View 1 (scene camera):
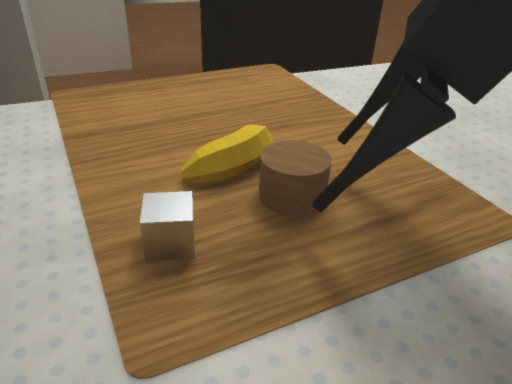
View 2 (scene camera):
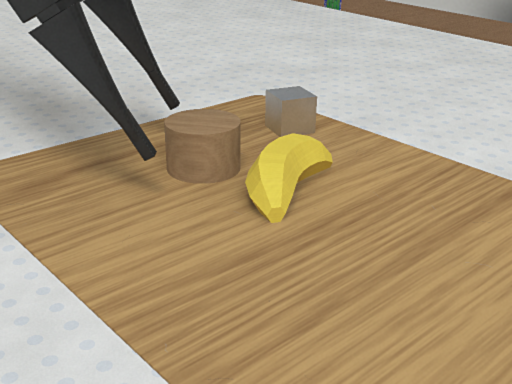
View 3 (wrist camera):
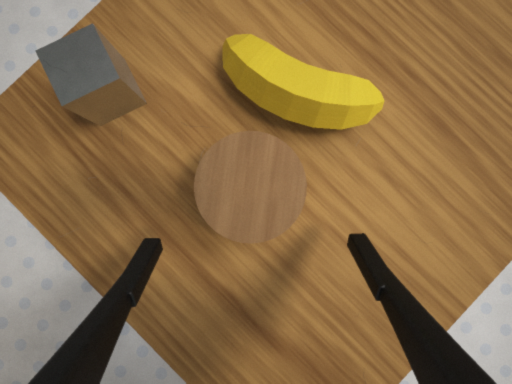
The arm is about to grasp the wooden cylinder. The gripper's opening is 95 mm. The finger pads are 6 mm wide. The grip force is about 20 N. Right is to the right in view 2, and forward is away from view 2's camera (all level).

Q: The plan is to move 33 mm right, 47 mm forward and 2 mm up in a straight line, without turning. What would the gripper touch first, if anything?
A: The wooden cylinder
